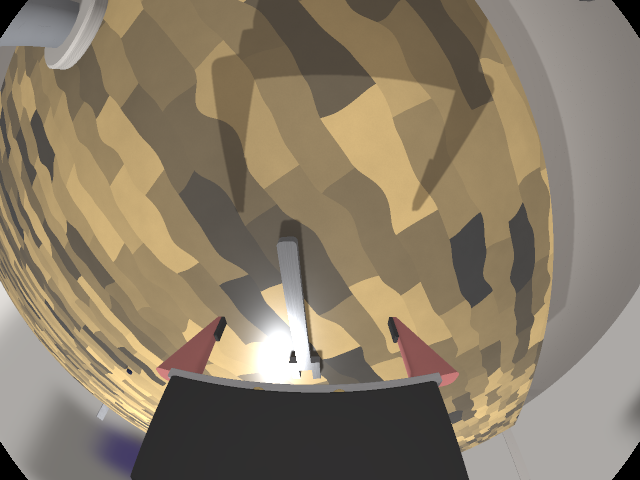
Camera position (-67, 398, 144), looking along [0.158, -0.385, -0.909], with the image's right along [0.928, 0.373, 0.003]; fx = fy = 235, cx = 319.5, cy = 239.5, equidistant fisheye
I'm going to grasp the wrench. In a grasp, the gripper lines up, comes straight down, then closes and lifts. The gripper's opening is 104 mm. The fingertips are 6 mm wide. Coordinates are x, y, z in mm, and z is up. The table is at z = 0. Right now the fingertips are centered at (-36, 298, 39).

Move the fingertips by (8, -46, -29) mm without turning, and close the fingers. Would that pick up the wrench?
No.

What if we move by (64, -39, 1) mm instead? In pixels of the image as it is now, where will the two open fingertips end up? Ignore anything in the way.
(299, 376) and (425, 366)

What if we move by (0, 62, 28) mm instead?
(226, 267) and (469, 262)

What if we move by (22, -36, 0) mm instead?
(247, 358) and (386, 358)

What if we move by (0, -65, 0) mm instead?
(217, 367) and (343, 374)

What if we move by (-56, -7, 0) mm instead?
(154, 295) and (300, 304)
